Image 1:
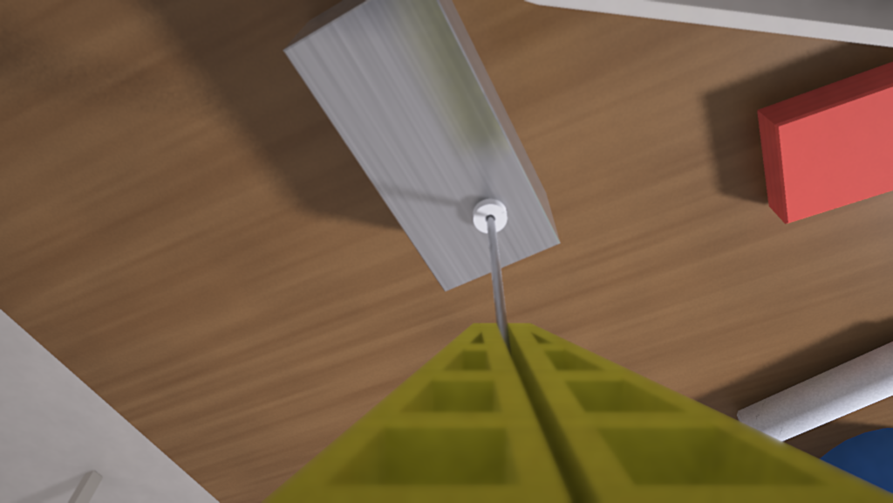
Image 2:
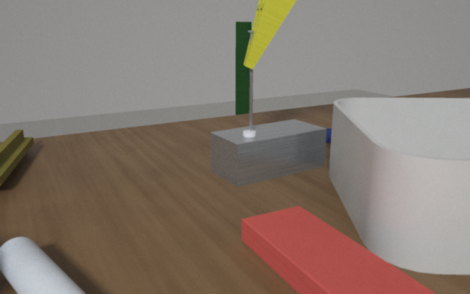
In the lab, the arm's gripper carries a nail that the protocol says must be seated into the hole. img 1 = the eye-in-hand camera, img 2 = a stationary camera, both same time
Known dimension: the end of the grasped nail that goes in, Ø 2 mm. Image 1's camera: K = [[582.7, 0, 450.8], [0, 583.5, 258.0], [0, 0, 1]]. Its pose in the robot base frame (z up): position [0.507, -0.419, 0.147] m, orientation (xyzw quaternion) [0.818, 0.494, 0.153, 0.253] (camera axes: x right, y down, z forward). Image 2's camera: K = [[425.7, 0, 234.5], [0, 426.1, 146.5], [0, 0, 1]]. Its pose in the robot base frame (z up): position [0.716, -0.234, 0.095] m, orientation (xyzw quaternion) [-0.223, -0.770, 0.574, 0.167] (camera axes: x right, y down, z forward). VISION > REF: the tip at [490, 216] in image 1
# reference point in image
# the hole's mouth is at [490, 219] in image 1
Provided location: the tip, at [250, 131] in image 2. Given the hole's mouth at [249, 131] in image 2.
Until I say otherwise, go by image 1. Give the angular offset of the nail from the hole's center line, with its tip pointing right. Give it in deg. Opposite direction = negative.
0.0
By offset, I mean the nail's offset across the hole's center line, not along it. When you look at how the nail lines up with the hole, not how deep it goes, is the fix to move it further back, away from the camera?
Yes
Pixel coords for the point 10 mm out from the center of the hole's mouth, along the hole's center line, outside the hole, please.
[492, 242]
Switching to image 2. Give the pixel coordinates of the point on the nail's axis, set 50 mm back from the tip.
[251, 47]
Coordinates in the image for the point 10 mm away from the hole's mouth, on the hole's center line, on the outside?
[249, 115]
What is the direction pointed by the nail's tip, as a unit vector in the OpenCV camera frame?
[0.00, 0.96, 0.29]
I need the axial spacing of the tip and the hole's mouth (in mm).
0.1 mm
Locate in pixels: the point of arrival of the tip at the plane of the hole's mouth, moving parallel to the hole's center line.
[250, 131]
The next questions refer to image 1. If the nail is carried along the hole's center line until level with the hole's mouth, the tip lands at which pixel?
[490, 216]
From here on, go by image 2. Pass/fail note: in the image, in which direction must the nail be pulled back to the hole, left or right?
Left
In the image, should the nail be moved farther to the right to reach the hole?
No
